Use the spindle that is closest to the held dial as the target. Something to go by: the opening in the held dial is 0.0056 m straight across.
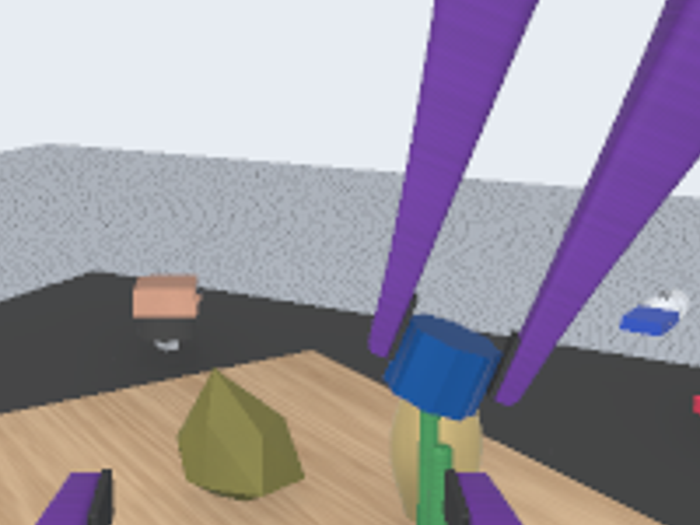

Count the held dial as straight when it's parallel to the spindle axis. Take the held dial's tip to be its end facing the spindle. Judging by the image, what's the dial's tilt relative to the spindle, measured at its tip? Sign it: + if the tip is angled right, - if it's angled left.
-21°

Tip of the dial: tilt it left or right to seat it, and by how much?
Right by 21°

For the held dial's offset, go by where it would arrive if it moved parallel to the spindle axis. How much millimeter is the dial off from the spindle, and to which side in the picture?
3.2 mm to the left

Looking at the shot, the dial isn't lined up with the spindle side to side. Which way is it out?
Left
